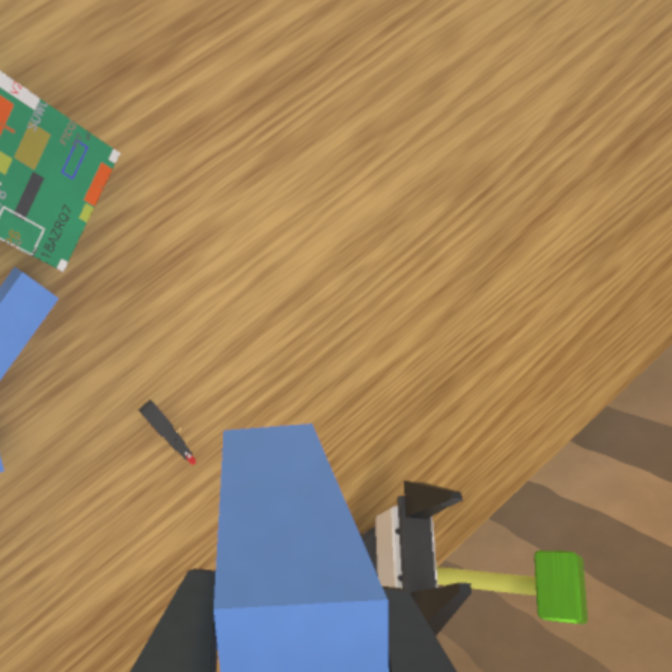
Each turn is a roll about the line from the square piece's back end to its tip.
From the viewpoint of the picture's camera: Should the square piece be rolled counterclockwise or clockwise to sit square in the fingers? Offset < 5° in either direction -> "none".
Clockwise
